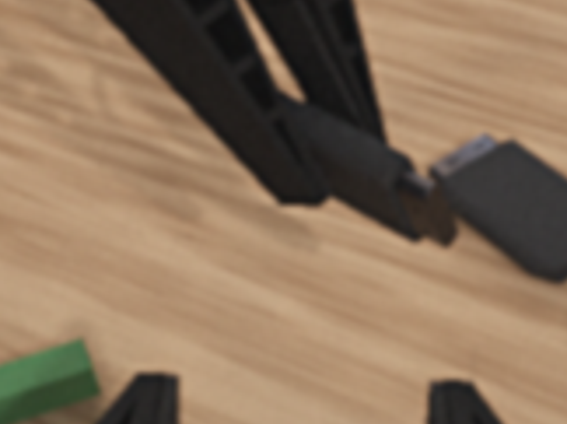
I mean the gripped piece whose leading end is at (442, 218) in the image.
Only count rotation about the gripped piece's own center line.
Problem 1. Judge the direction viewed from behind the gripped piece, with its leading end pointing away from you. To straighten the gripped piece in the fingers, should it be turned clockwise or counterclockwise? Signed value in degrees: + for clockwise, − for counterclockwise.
-19

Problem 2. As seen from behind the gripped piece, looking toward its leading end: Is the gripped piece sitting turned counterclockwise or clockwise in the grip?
clockwise

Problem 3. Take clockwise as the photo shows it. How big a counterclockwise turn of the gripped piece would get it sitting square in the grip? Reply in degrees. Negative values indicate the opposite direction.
-19
